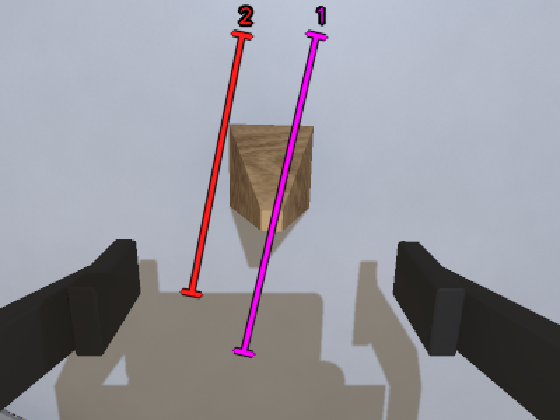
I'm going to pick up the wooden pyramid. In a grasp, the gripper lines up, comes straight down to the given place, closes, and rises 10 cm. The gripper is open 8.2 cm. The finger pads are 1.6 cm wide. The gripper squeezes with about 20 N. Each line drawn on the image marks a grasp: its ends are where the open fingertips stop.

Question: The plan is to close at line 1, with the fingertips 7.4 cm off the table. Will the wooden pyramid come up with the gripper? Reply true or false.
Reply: true
